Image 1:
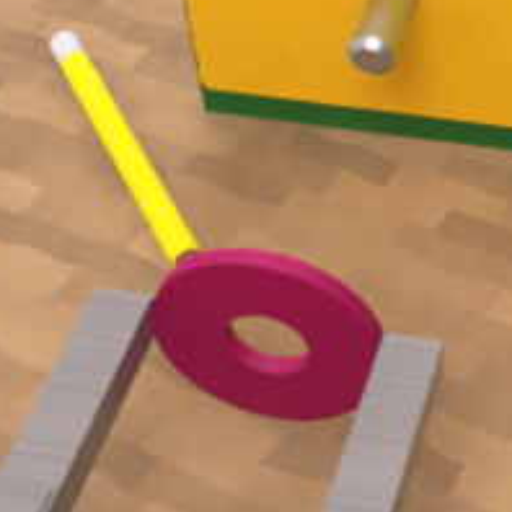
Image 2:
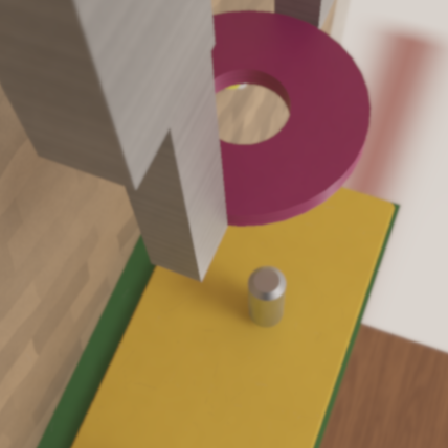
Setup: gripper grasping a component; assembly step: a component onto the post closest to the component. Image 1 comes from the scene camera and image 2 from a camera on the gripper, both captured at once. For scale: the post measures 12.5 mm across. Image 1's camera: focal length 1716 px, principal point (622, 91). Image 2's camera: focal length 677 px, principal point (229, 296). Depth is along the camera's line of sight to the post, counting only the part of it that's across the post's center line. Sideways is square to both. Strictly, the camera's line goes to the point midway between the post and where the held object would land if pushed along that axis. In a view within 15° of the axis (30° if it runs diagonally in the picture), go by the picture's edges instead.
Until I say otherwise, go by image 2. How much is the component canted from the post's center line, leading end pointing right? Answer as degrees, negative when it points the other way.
0.0

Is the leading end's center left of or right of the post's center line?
Left

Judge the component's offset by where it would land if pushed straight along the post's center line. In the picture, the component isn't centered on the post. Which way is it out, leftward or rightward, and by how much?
Leftward, 5 mm
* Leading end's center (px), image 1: (273, 328)
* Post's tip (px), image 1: (368, 61)
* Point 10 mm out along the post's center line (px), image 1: (357, 86)
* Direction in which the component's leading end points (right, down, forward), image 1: [0.16, -0.66, 0.74]
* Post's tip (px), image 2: (266, 280)
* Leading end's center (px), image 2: (245, 120)
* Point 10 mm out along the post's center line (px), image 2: (267, 268)
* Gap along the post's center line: 84 mm
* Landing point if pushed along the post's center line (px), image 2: (250, 279)
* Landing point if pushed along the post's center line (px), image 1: (375, 77)

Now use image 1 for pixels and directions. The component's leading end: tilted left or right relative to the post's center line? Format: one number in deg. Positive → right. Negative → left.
0.0
